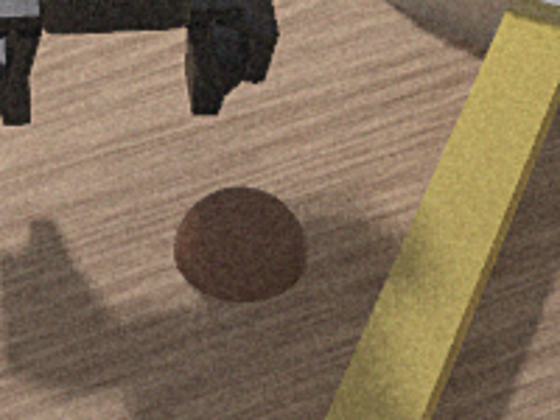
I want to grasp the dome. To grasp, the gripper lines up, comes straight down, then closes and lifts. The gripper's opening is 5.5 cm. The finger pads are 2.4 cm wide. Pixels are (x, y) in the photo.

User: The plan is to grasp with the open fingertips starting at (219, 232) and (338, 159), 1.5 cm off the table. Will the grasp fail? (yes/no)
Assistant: yes
